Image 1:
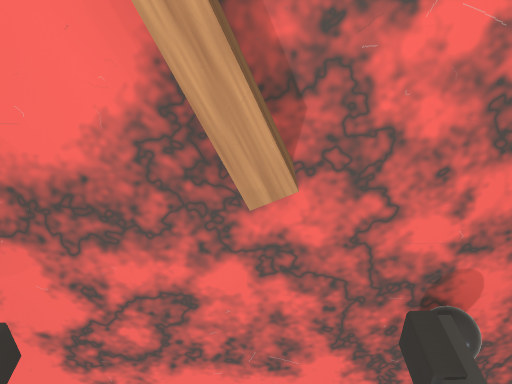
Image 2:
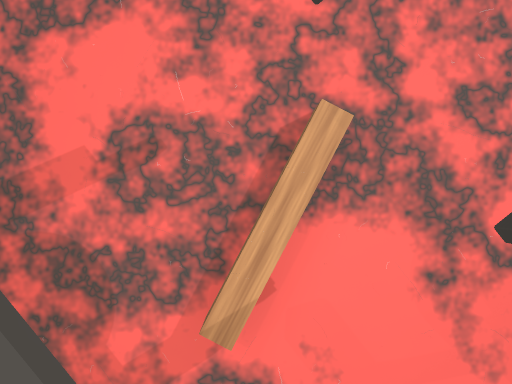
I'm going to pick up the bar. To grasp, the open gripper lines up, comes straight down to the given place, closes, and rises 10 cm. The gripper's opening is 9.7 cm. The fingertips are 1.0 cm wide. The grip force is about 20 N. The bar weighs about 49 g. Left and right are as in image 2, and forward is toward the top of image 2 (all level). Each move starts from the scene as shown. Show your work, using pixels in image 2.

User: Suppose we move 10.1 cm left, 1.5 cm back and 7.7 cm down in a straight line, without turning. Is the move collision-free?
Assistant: Path of the gripper's tip: (418, 104) to (181, 168)
Height above the table: 9.3 cm to 1.6 cm
After 11.3 cm, a finger hits the bar at (265, 233).
Answer: No.

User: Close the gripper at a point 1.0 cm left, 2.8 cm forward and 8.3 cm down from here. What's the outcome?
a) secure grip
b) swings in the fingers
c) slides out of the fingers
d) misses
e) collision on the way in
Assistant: Open fingertips: (280, 41) and (376, 161)
Their height above the table: 1.0 cm
Way in: clear.
The fingers overlap it by 1.5 cm from their tips.
They meet a corner or a slope.
That's too steep for friction to hold.
Answer: c

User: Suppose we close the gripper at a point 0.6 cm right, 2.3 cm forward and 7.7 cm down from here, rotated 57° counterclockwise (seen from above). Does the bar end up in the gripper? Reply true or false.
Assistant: Open fingertips: (277, 113) and (436, 99)
Their height above the table: 1.6 cm
Way in: clear.
The fingers overlap it by 0.9 cm from their tips.
They only catch its edge, so the first finger pushes it aside.
Answer: false

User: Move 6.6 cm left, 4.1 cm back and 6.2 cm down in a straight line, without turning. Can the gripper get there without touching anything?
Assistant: Path of the gripper's tip: (418, 104) to (237, 211)
Height above the table: 9.3 cm to 3.2 cm
Nothing is in the way.
Answer: Yes

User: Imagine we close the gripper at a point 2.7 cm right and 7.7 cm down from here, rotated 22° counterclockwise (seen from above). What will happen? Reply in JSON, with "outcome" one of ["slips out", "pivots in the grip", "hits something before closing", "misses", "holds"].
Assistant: Open fingertips: (323, 104) and (462, 182)
Their height above the table: 1.7 cm
Way in: a finger hits the bar at (317, 107).
Answer: {"outcome": "hits something before closing"}
